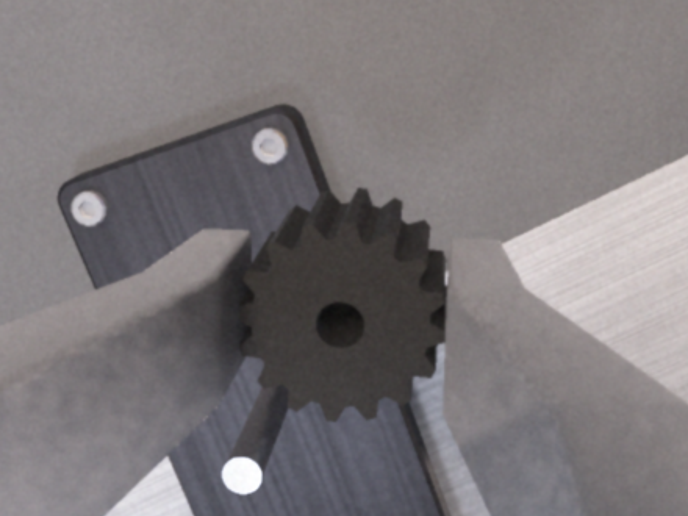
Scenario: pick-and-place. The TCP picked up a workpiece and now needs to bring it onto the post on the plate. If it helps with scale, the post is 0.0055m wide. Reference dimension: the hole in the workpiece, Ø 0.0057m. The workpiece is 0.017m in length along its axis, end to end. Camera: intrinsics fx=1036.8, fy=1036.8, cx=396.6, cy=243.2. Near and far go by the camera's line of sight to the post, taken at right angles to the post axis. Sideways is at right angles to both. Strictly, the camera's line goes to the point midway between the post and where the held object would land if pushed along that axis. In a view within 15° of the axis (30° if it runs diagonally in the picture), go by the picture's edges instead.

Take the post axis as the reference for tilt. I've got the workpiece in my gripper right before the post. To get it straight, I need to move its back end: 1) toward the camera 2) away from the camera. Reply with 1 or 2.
1
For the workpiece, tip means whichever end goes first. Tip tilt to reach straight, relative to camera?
2° away from the camera.
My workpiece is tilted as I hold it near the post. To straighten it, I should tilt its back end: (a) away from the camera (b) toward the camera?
b
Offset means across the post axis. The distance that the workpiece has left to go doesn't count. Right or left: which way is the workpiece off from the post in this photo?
It's off to the right.
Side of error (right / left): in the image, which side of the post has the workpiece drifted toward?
Right
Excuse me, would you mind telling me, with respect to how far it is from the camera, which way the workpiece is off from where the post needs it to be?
Too near the camera
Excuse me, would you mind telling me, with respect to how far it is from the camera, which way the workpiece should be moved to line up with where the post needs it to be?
Farther from the camera
